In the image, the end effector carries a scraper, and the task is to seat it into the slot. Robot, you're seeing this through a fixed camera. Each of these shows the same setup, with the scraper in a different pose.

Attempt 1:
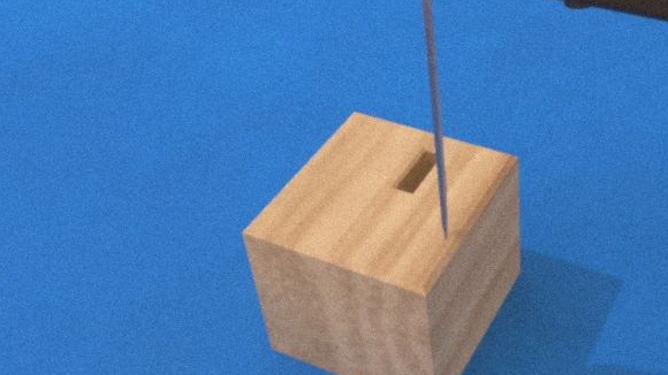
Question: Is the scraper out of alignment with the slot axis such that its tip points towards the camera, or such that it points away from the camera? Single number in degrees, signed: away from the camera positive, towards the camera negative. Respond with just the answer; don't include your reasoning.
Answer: 1
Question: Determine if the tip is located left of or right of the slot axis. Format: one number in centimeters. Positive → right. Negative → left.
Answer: 0.5
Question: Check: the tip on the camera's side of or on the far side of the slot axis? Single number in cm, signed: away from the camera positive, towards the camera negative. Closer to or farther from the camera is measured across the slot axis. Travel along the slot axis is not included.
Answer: -2.5
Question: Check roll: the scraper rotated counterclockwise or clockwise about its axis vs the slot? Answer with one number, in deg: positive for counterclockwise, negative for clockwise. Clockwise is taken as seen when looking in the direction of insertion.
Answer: 27

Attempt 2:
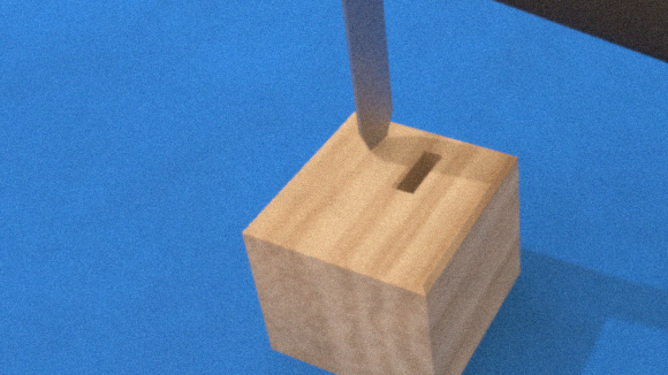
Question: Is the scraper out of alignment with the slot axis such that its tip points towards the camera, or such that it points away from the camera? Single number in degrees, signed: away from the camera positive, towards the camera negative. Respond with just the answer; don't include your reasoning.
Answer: 8
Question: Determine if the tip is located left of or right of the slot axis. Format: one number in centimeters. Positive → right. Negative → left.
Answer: -0.9
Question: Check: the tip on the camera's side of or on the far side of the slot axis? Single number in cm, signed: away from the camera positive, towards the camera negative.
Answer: 1.2
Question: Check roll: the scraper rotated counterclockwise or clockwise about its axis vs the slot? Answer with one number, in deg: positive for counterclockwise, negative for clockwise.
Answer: -11

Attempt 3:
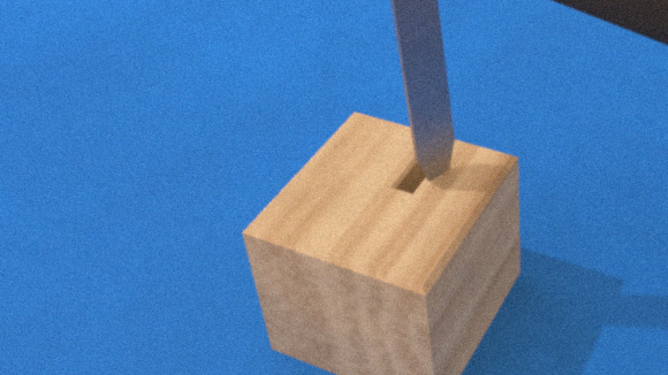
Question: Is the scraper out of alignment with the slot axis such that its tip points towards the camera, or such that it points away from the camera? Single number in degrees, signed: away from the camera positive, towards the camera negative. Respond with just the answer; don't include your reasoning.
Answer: -2
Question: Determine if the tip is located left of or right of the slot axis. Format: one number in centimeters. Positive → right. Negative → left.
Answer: 0.5
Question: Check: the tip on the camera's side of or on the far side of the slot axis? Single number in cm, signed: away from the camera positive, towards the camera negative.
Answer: -0.3
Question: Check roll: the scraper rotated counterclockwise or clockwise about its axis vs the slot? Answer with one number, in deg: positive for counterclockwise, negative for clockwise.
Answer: -21

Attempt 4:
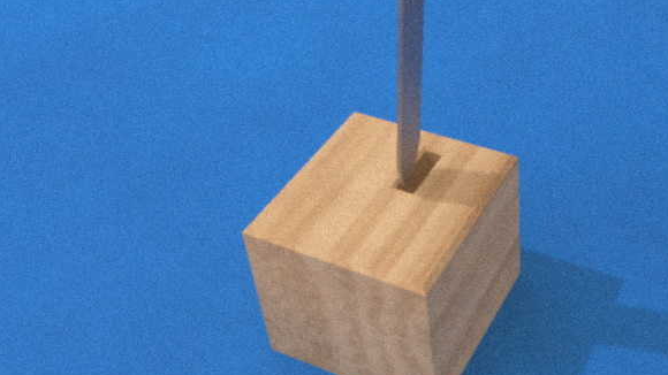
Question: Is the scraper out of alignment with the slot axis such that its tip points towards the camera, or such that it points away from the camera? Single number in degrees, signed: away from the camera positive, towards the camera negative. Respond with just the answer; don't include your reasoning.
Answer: 4
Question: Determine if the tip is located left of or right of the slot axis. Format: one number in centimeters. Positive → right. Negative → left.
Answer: -0.3
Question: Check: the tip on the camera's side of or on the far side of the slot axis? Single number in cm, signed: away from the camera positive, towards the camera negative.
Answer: -0.4
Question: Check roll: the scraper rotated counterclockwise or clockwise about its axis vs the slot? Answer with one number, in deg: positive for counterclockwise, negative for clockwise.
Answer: 6

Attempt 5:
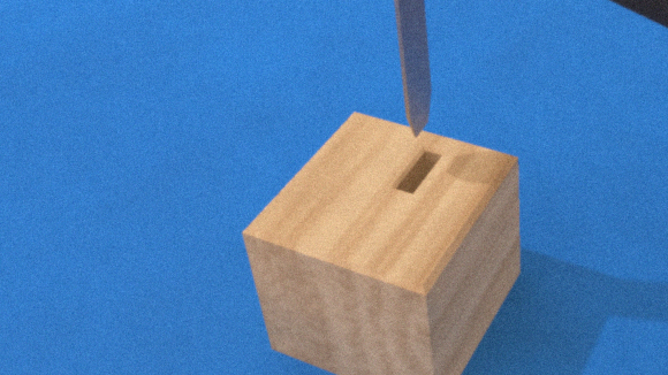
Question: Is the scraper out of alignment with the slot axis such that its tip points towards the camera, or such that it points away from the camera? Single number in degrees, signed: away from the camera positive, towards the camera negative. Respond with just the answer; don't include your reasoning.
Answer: 0
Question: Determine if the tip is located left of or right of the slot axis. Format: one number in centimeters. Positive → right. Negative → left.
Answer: 0.1
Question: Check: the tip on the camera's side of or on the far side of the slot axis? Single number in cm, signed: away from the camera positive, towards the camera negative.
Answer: 0.2
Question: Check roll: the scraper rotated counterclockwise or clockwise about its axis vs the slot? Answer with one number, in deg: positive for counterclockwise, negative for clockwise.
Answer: 3
